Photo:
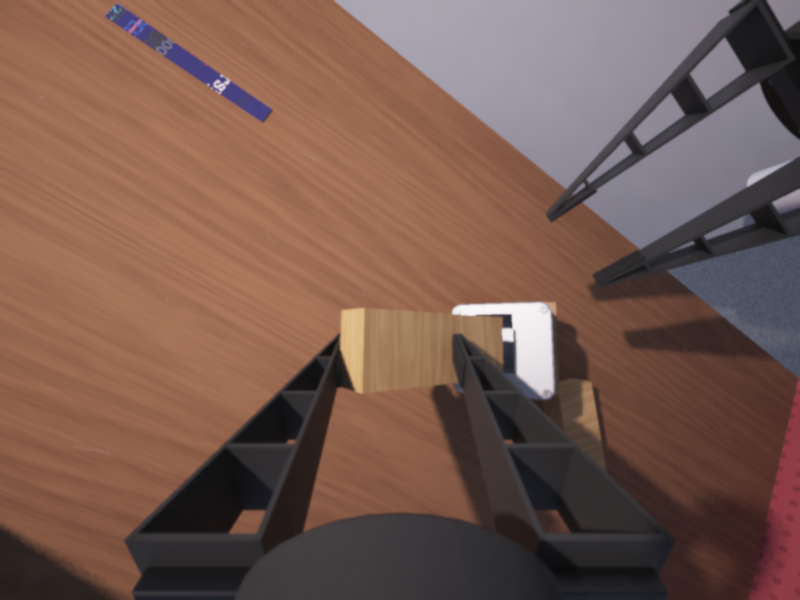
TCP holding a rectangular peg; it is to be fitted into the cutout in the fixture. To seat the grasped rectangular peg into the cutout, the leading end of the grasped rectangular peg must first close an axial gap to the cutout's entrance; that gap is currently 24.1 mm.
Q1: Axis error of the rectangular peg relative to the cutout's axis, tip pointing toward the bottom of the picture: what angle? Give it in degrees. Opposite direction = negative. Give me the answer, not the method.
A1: 1
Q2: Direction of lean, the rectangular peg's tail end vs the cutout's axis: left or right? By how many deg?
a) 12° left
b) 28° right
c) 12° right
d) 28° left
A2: d
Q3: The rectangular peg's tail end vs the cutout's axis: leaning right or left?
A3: left
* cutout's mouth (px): (494, 342)
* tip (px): (488, 346)
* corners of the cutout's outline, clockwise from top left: (475, 314), (512, 313), (514, 373), (476, 371)
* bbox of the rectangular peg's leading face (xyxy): [475, 317, 503, 377]
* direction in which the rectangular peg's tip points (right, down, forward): [0.80, 0.07, 0.60]
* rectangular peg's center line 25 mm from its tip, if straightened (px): (481, 347)
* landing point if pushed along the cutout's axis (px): (494, 345)
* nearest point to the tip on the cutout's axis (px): (488, 344)
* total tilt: 28°
